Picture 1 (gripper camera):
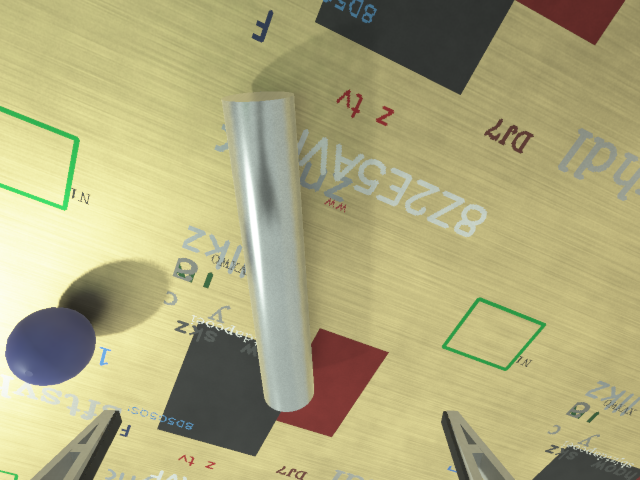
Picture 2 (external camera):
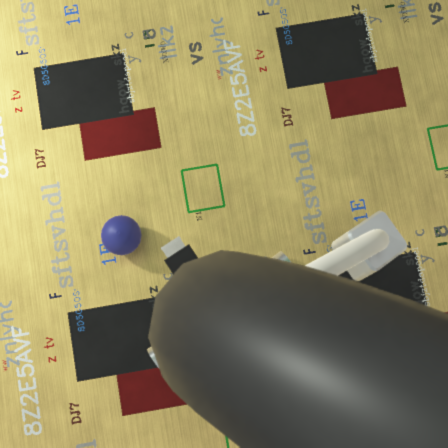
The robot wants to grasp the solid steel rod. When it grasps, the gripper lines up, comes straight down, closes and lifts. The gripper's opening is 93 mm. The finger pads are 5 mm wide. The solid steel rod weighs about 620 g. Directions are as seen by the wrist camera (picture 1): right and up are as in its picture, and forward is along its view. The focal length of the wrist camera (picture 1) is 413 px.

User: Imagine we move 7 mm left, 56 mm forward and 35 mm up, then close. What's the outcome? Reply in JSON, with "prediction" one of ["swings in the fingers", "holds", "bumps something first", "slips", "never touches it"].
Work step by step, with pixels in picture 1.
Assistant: Open fingertips: [168, 278] and [386, 279]
Their height above the table: 21 mm
Way in: clear.
The fingers overlap it by 5 mm from their tips.
They meet a corner or a slope.
That's too steep for friction to hold.
Answer: {"prediction": "slips"}

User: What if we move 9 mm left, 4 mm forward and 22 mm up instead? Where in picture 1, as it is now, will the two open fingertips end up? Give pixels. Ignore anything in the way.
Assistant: [98, 335] and [408, 336]

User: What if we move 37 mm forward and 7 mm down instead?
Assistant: [167, 393] and [413, 394]

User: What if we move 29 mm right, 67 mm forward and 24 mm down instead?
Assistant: [257, 406] and [462, 406]

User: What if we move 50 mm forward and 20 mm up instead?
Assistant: [179, 316] and [406, 317]
